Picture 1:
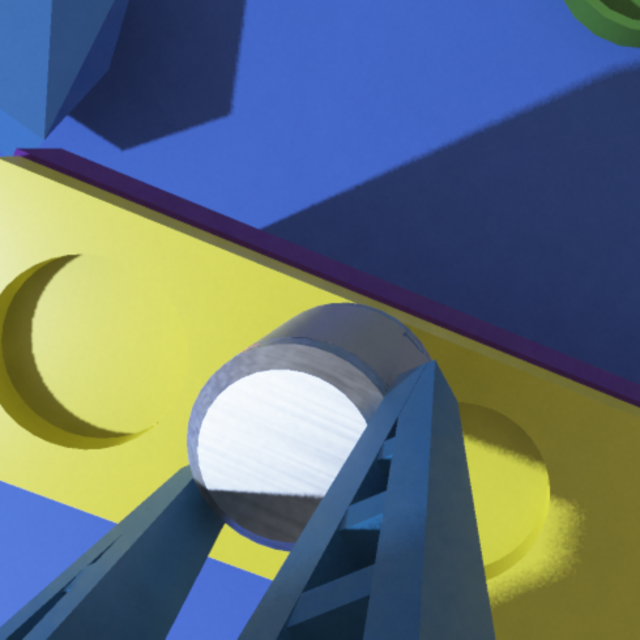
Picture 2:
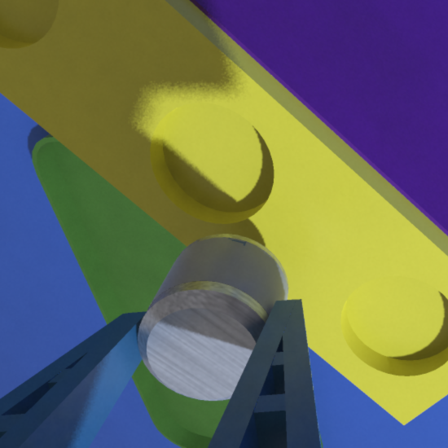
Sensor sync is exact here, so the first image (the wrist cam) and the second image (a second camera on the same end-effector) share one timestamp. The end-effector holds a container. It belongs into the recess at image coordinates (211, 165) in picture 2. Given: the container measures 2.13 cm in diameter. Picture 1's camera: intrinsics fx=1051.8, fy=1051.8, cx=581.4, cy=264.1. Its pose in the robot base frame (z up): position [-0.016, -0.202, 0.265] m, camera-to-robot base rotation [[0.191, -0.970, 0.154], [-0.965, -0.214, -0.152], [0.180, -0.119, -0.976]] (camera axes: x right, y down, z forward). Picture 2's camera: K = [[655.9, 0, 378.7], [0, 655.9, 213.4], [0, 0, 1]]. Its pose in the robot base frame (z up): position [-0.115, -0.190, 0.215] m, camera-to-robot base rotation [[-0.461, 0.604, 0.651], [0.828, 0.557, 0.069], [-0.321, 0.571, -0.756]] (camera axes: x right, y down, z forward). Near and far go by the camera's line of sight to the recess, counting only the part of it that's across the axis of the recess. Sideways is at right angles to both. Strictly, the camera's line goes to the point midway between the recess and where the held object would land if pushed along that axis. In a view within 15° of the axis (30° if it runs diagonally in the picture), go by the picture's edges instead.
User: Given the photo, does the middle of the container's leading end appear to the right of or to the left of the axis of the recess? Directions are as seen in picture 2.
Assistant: right
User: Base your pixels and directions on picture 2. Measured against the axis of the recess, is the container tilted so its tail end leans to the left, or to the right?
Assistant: right
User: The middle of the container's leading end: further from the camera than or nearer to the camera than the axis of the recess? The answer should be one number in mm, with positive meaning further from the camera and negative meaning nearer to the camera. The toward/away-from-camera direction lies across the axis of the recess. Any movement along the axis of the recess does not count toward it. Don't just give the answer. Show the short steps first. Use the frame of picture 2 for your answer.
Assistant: Picture 2: leading end at [232, 280], recess at [211, 165]
Picture 1: leading end at [352, 388], recess at [455, 495]
Let g be the gap along the axis, d the offset away from picture 2's camera, and s the offset to the right in picture 2
s ≈ 16.5 mm
In picture 2 it looks 12.2 mm out along the axis: 0.53 g + 0.84 d - 0.1 s = 12.2
In picture 1 it looks -11.2 mm out along the axis: 0.32 g - 0.92 d - 0.25 s = -11.2
Solving: g = 9.0 mm, d = 10.8 mm
So: 10.8
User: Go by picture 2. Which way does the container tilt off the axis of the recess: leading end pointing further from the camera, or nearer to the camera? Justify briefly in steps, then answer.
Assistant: Leading end at [232, 280]
20 mm back along its center line: [207, 345]
If it were straight, that would be at [186, 345]
The difference has a component of 11.6 px nearer to the camera
At about 4.78 px/mm, that's 11.6 / 4.78 = 2.4 mm
Its tail end leans asin(2.4 / 20) = 7° that way, so its leading end points further from the camera
So: further
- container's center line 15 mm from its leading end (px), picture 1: [311, 431]
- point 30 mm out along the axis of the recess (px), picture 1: [445, 593]
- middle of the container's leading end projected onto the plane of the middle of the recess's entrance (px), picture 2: [248, 256]
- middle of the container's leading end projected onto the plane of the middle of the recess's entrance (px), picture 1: [362, 372]
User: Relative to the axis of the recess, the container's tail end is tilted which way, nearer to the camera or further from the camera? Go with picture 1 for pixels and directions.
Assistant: further
